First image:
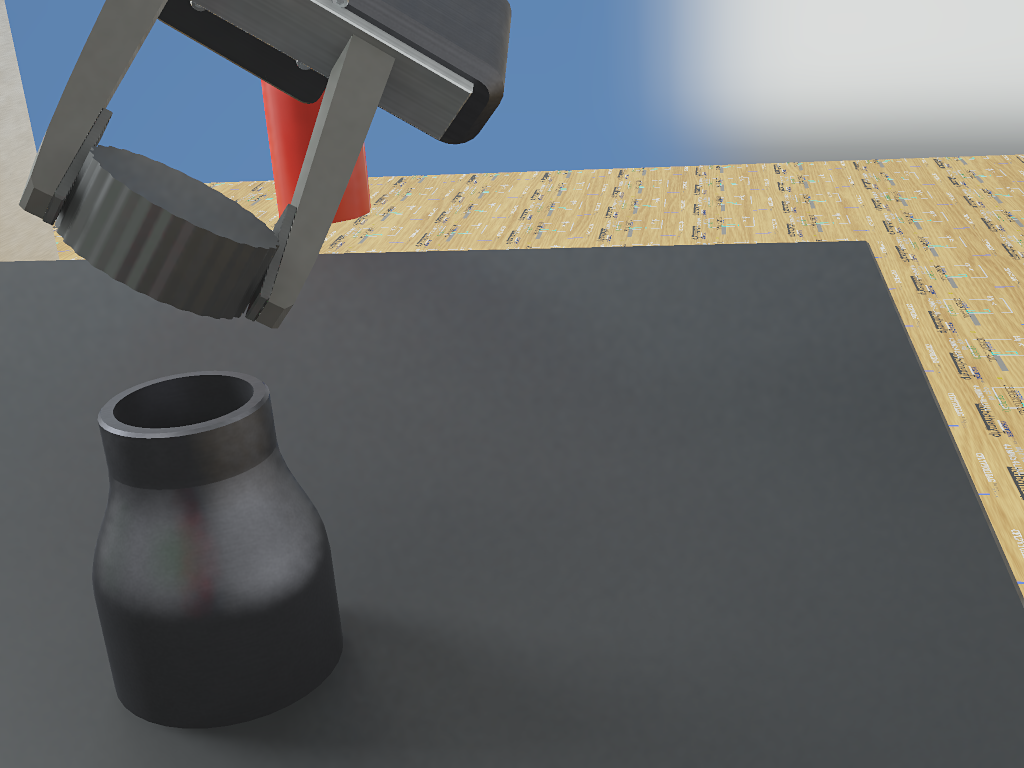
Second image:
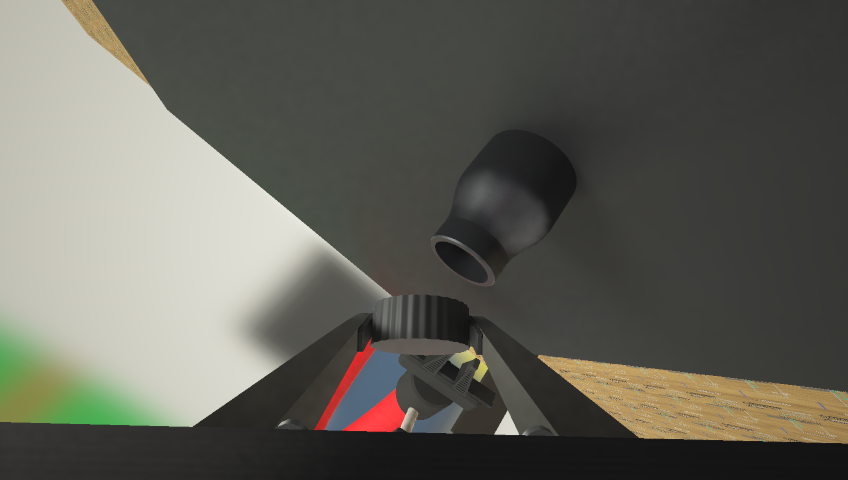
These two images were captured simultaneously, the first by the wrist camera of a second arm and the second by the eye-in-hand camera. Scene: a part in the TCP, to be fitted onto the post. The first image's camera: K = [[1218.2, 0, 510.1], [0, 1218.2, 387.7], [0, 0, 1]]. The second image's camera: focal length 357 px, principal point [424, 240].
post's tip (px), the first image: [184, 400]
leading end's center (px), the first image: [152, 266]
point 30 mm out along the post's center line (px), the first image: [161, 274]
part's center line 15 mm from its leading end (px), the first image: [182, 208]
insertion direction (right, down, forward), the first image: [0.07, 0.93, 0.37]
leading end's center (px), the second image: [421, 308]
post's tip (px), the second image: [460, 262]
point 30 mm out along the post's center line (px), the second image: [425, 310]
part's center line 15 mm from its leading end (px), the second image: [420, 341]
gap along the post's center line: 31.3 mm
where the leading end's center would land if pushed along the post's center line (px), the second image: [458, 258]
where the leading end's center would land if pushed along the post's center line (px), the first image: [176, 397]

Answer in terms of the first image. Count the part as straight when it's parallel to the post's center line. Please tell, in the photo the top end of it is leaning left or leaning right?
right

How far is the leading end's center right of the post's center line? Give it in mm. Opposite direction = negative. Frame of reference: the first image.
-1.6

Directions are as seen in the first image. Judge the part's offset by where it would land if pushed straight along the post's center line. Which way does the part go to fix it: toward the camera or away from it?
Toward the camera, 2.9 mm.

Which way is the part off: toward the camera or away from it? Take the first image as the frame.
Away from the camera, 2.9 mm.

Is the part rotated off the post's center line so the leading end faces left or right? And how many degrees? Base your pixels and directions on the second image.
left, 34°

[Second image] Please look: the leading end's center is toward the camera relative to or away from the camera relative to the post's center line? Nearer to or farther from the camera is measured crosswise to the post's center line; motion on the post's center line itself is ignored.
toward

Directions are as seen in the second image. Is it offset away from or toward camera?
Toward
